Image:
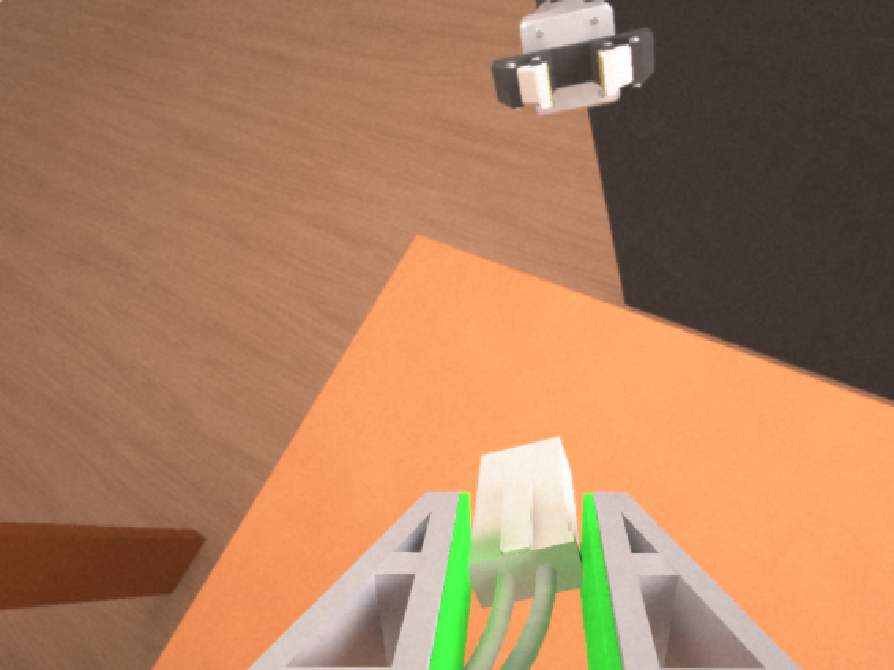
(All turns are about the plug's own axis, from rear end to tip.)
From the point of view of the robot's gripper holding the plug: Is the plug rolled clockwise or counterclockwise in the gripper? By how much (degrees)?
Counterclockwise, 17°
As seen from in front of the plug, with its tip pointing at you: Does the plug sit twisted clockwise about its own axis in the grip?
Yes
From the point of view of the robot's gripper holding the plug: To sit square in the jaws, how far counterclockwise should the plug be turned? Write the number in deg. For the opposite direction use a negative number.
-17
